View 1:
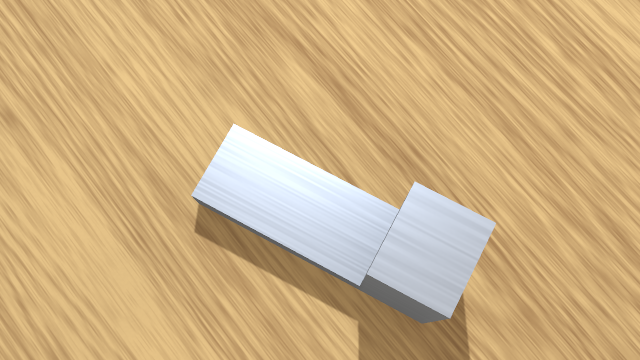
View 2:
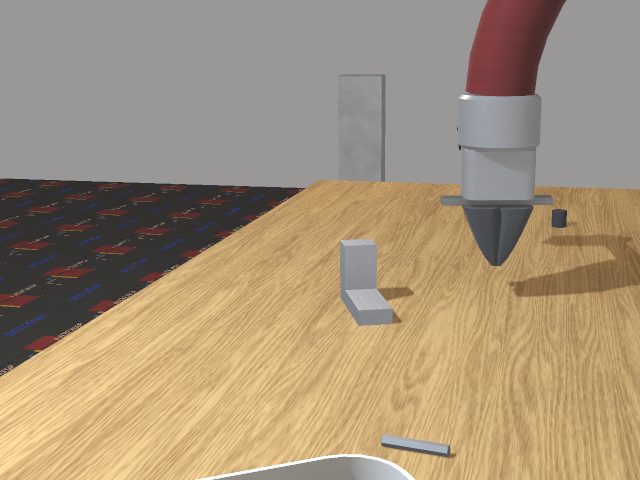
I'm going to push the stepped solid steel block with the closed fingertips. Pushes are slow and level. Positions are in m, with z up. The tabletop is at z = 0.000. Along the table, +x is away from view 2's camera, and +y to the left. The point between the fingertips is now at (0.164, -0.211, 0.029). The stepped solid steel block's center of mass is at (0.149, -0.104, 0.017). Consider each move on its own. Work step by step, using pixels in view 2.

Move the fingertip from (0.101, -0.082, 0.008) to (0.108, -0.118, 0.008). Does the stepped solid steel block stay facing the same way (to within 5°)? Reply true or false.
Center of mass: (361, 284)
Path: (334, 313) to (383, 310)
Looking along the push, its line passes 0.043 m right of the center of mass.
Pushing on the right turns it counterclockwise.
Answer: false

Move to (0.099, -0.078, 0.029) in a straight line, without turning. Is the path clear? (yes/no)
Path of the gripper's tip: (494, 263) to (329, 286)
Height above the table: 0.029 m to 0.029 m
Nothing is in the way.
Answer: yes

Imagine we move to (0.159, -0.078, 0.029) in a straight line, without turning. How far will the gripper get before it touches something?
Path of the gripper's tip: (494, 263) to (328, 266)
Height above the table: 0.029 m to 0.029 m
After 0.081 m, a finger hits the stepped solid steel block at (376, 244).
Answer: About 0.081 m

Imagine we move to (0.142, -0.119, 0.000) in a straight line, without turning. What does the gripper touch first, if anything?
Path of the gripper's tip: (494, 263) to (381, 307)
Height above the table: 0.029 m to 0.000 m
After 0.076 m, a finger hits the stepped solid steel block at (376, 244).
Answer: The stepped solid steel block

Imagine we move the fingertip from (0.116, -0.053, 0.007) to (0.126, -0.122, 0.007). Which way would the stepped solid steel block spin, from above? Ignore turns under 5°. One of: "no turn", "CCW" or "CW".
Center of mass: (361, 284)
Path: (296, 309) to (386, 304)
Looking along the push, its line passes 0.025 m right of the center of mass.
Pushing on the right turns it counterclockwise.
Answer: CCW

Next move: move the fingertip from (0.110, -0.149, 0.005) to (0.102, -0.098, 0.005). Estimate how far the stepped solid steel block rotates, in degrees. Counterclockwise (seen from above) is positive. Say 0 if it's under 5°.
Center of mass: (361, 284)
Path: (424, 313) to (357, 317)
Looking along the push, its line passes 0.046 m left of the center of mass.
Pushing on the left turns it clockwise.
Answer: -35
